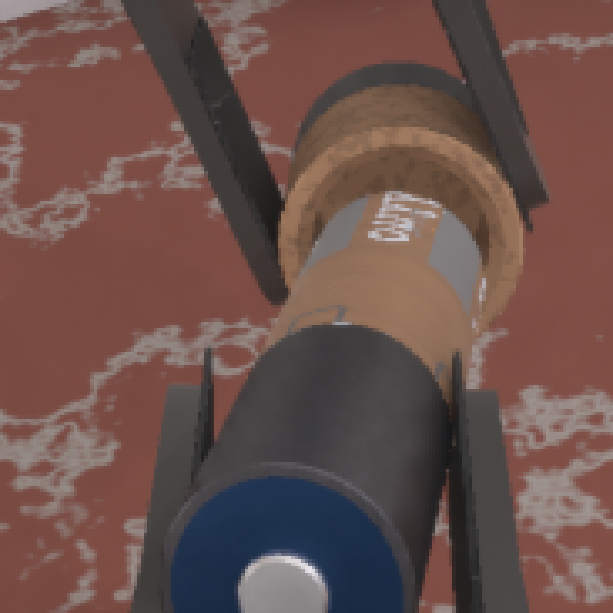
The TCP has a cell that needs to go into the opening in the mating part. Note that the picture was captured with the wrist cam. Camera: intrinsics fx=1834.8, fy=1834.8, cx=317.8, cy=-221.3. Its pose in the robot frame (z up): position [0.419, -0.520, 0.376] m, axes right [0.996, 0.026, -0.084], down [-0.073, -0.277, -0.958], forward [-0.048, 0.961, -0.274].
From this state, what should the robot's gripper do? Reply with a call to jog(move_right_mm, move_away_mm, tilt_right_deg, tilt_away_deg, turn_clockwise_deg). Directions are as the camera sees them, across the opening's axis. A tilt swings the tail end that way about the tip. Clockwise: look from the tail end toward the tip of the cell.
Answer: jog(0.4, 0.0, 7, 2, 0)
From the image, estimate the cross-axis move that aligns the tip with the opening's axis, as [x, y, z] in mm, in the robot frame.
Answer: [0.4, 0.0, 0.0]
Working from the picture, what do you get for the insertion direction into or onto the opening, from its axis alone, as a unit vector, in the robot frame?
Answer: [0.00, 0.98, -0.18]
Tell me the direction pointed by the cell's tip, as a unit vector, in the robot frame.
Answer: [0.12, 0.97, -0.22]
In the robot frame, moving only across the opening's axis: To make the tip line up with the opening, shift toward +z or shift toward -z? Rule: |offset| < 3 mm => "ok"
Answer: ok
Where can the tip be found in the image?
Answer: (397, 277)
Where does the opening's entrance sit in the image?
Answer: (400, 247)
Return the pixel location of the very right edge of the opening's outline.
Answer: (490, 247)
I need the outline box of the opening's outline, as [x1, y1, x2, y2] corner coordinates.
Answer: [311, 160, 490, 333]
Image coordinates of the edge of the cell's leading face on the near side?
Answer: (397, 191)
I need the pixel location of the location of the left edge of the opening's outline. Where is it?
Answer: (311, 246)
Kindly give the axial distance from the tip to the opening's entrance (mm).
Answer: 9
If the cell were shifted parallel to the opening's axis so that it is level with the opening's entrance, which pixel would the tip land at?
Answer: (397, 247)
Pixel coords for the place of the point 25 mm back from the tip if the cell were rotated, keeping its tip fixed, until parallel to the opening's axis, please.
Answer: (398, 378)
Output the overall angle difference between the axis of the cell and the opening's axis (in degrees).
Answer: 7
